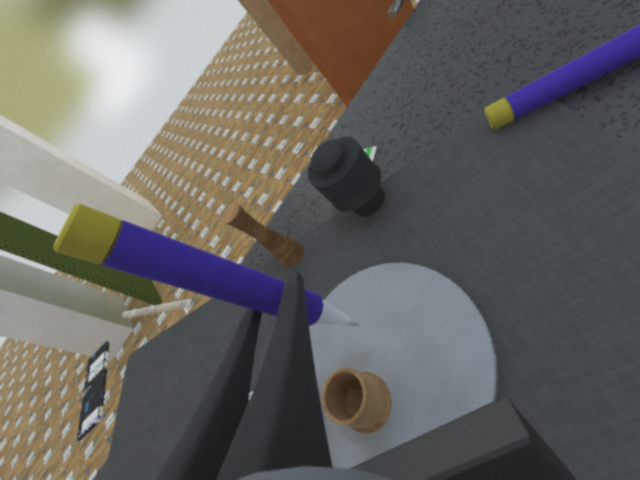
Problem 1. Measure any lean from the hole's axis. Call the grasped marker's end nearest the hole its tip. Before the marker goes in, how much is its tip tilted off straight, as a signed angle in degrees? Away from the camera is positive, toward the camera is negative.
-8°

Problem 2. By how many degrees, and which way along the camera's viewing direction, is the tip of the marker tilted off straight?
8° toward the camera

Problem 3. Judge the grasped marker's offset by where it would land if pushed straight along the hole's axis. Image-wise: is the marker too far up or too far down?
Too far up

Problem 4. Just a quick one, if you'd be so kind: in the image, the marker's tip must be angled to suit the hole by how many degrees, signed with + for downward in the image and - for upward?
+6°
